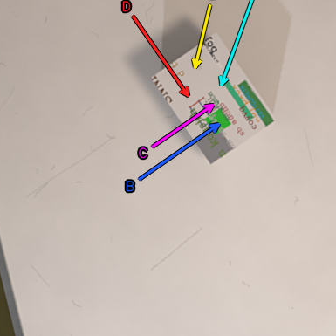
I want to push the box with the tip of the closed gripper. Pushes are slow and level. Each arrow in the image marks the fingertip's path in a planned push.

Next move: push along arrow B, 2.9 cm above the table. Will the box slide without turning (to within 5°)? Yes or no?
No
